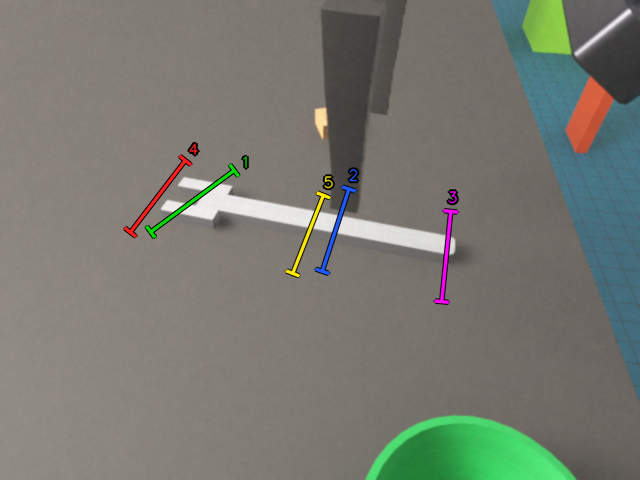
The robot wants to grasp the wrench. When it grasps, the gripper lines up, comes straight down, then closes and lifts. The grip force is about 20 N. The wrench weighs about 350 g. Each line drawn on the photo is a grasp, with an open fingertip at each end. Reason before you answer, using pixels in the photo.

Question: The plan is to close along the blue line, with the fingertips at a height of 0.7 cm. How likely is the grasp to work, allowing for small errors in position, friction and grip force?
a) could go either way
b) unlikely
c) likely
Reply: Open fingertips: [322, 271] and [348, 189]
Way in: clear.
The fingers overlap it by 0.3 cm from their tips.
Width at the pads: 1.7 cm
Once gripped, the pads press on it head-on.
Weight: about 350 g
Center of mass: [294, 221], 3.2 cm horizontally from the middle of where it's gripped
The pads can hold that.
Answer: c
